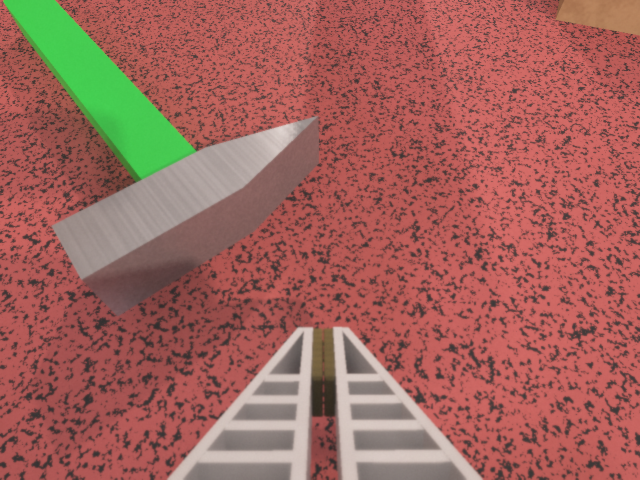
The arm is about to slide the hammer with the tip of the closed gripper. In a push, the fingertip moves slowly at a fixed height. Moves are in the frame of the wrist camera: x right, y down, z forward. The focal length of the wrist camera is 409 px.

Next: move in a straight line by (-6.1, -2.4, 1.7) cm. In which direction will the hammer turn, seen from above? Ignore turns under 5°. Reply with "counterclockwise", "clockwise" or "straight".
clockwise

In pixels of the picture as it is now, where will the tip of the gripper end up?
(105, 243)

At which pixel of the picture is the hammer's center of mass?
(178, 193)

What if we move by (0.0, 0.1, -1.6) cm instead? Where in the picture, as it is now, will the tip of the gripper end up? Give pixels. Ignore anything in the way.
(323, 371)

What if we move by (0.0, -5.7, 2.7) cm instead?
(322, 134)

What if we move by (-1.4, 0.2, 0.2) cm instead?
(266, 350)

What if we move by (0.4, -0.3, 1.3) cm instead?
(337, 319)
